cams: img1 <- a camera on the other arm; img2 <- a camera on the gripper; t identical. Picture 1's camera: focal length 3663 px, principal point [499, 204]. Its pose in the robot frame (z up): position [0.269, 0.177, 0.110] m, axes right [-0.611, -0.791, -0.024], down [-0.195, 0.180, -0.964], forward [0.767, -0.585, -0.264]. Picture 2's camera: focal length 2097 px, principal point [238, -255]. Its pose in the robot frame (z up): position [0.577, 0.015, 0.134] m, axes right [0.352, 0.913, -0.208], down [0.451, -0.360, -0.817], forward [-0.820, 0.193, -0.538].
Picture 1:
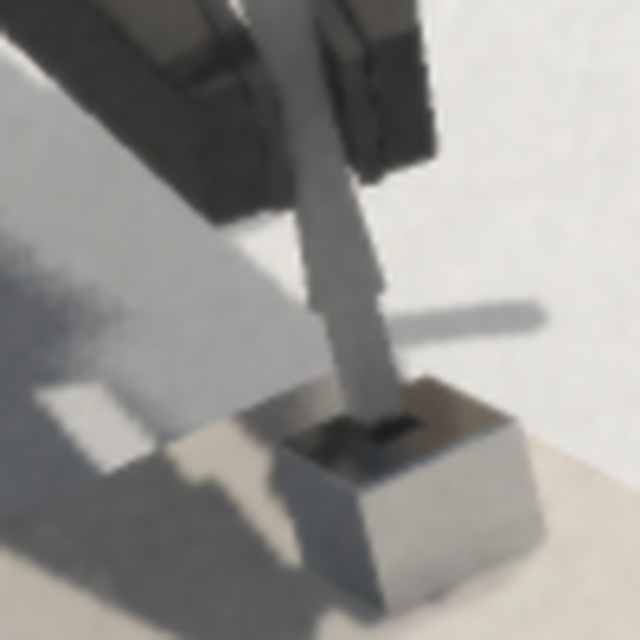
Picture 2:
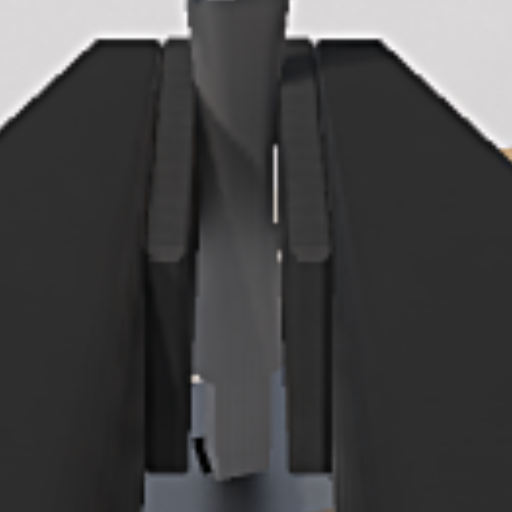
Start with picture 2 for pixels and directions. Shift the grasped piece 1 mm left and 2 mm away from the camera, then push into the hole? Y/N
Yes. It's already straight, so go ahead.

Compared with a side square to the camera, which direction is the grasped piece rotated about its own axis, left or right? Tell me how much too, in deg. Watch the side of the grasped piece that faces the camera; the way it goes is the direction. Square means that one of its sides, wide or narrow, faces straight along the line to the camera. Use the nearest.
16.0° right

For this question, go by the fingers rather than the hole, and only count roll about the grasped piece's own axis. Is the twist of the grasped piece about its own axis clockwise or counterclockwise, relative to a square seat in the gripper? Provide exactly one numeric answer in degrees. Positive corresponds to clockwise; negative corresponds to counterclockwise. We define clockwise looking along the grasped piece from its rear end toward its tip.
-16.0

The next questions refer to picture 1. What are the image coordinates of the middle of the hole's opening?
[394, 429]

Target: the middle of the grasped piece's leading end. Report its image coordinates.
[376, 411]

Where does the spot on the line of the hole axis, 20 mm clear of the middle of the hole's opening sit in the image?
[335, 188]

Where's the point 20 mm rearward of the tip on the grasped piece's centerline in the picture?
[317, 172]

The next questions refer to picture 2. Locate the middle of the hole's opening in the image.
[227, 450]

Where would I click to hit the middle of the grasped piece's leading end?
[237, 460]

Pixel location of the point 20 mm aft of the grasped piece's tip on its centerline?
[237, 232]

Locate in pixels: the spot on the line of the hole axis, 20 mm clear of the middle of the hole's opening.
[226, 225]

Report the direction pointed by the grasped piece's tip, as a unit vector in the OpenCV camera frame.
[0.00, 0.86, 0.50]

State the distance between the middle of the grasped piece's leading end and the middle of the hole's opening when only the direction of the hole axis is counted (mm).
1

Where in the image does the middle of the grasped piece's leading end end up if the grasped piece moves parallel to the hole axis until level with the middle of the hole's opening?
[237, 471]

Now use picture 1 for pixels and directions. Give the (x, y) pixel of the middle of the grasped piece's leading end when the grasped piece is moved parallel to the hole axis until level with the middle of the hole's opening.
[379, 423]
